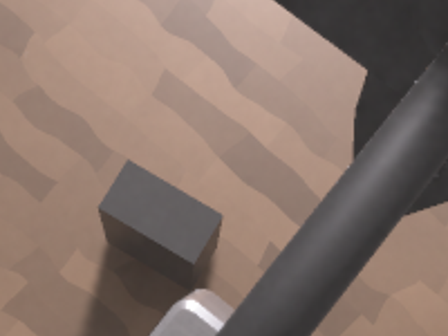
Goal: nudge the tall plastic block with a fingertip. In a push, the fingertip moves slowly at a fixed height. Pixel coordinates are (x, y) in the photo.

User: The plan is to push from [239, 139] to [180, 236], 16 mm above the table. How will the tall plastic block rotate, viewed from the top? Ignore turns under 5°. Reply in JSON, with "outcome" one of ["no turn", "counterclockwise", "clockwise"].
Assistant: {"outcome": "clockwise"}
